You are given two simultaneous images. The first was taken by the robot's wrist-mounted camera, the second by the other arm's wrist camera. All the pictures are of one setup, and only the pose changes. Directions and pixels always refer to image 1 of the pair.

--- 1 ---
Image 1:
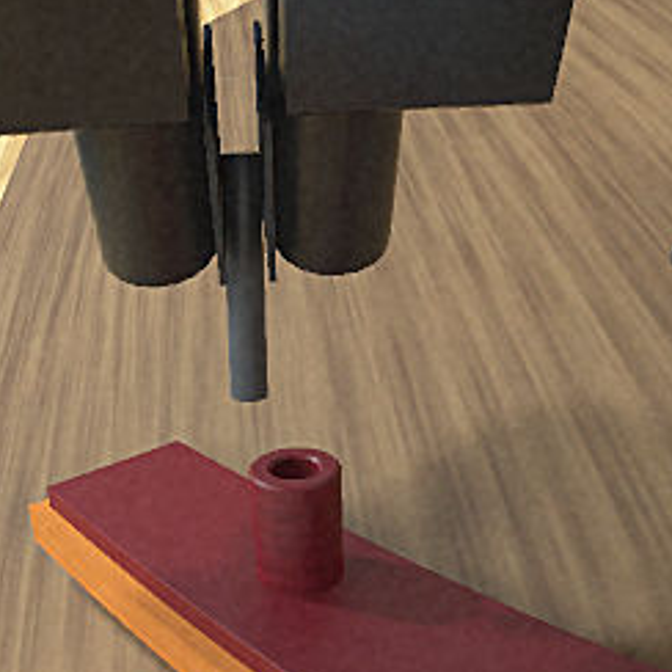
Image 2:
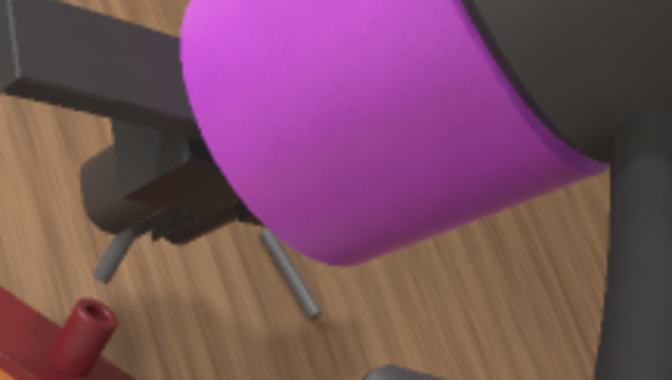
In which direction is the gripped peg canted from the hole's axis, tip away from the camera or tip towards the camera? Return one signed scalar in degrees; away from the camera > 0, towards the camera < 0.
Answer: -1.1
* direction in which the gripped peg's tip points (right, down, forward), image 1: [0.02, 0.99, 0.16]

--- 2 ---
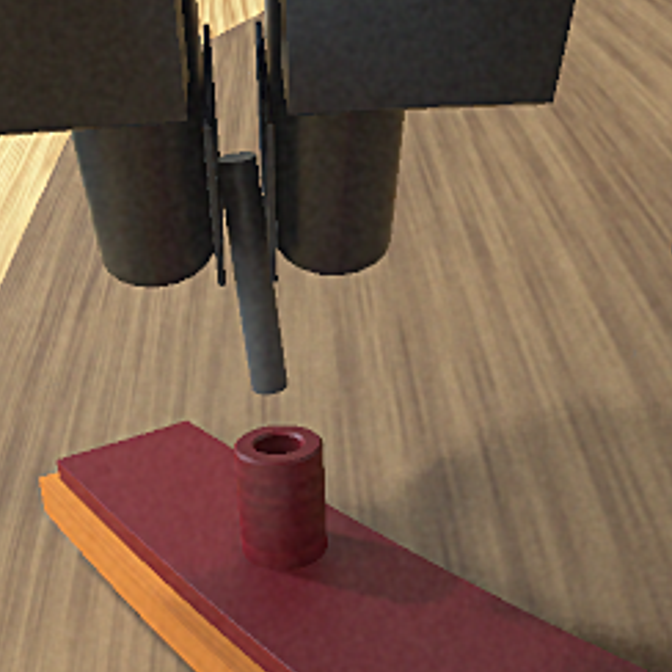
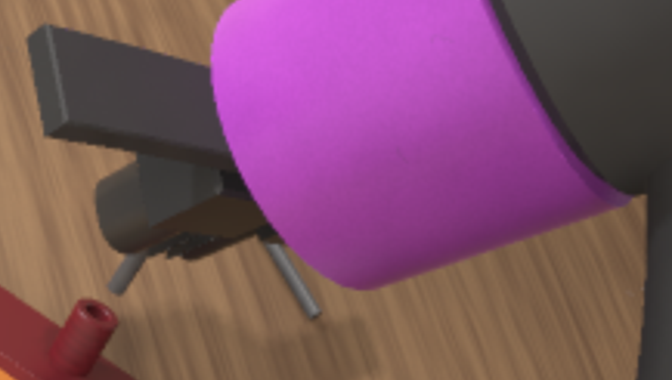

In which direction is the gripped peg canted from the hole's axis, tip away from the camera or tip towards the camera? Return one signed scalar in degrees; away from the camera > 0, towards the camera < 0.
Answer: 6.9
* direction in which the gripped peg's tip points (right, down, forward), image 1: [0.12, 0.95, 0.30]

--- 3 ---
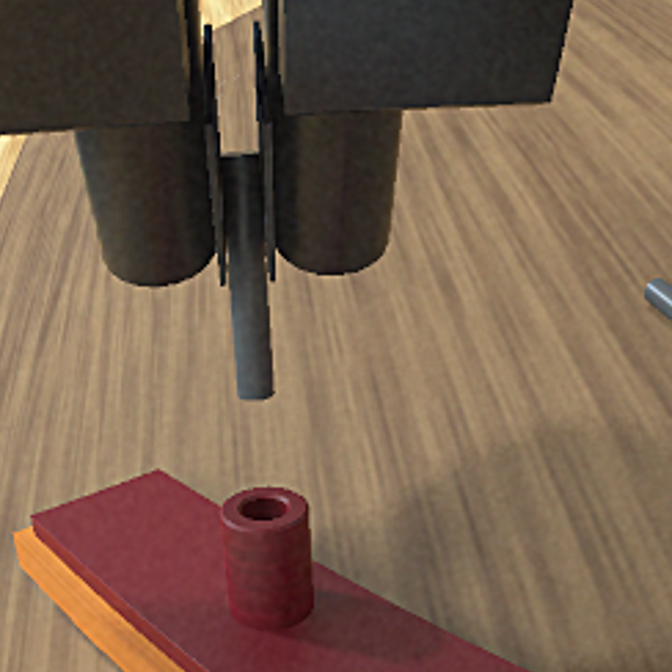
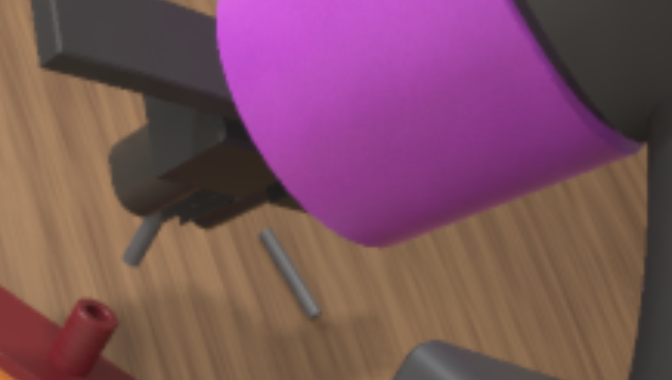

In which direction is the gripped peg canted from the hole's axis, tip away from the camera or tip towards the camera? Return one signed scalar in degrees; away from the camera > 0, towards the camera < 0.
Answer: 0.0
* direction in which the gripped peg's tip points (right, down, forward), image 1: [0.06, 0.98, 0.18]

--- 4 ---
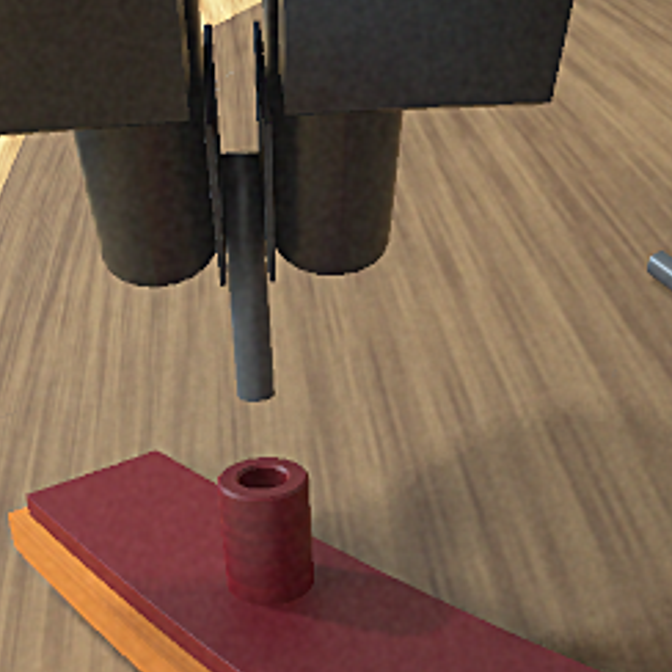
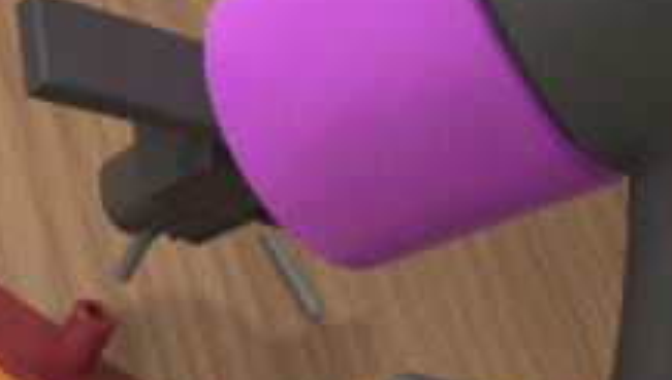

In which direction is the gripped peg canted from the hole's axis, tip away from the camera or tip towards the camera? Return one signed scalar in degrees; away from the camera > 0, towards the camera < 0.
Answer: -0.3
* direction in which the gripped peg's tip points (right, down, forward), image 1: [0.06, 0.98, 0.16]

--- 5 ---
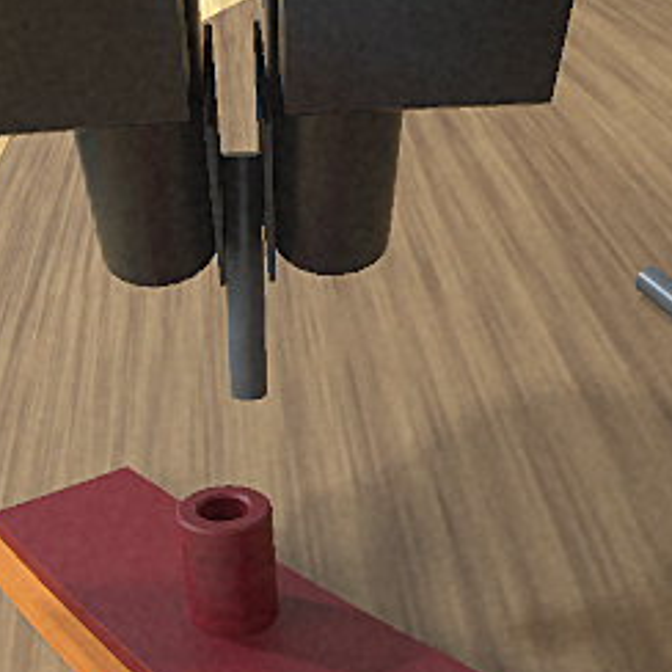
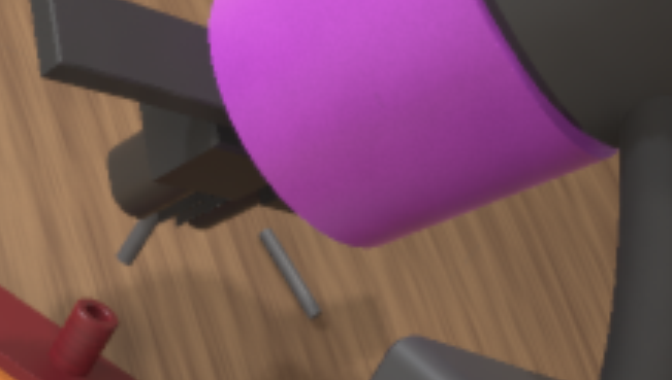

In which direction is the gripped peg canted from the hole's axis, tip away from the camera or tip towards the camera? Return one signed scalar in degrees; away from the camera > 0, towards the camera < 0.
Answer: 1.4
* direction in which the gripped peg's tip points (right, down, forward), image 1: [0.02, 0.98, 0.20]

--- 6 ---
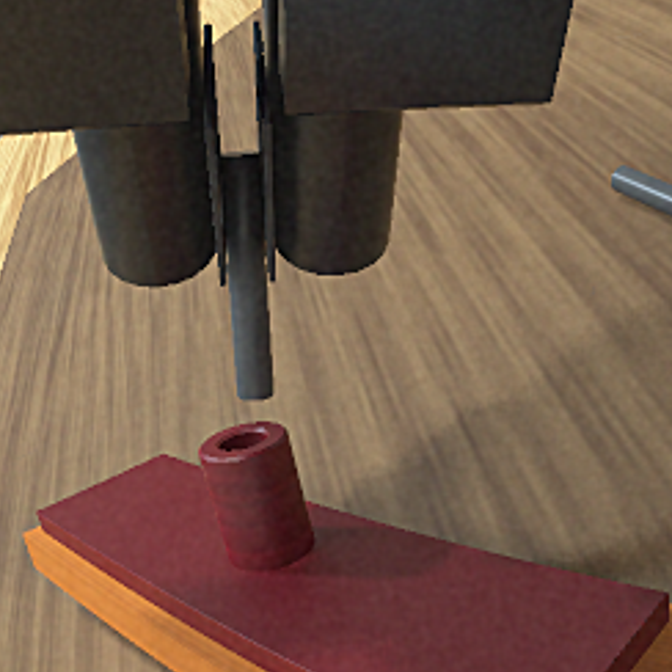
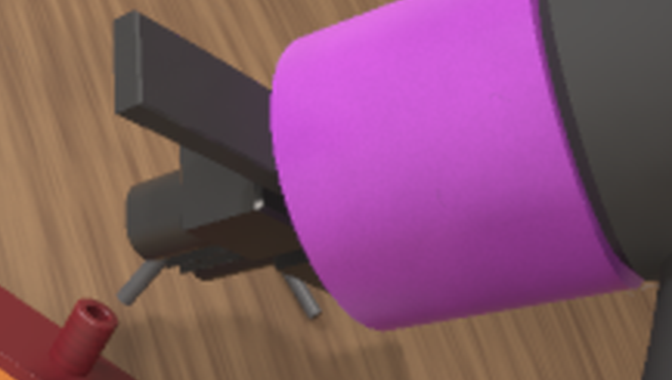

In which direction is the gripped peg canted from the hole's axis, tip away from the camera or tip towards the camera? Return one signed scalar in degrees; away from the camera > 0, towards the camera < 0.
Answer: 5.1
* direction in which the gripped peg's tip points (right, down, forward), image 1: [0.05, 0.98, 0.18]
